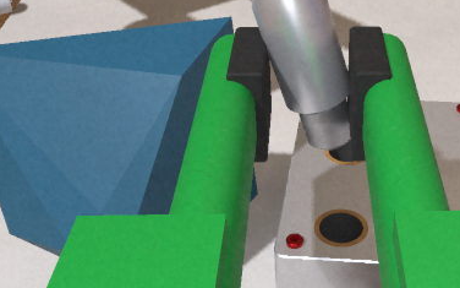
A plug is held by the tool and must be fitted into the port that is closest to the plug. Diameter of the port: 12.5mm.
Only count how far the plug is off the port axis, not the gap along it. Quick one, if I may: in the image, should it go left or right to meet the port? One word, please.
right

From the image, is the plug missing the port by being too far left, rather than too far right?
Yes

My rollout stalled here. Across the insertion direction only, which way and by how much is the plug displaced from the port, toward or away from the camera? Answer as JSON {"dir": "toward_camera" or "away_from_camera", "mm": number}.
{"dir": "toward_camera", "mm": 5.1}

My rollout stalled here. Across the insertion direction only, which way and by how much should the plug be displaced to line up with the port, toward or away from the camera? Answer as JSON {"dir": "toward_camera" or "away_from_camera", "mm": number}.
{"dir": "away_from_camera", "mm": 5.1}

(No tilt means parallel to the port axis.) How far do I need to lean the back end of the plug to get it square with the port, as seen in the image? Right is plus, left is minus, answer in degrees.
15.2°
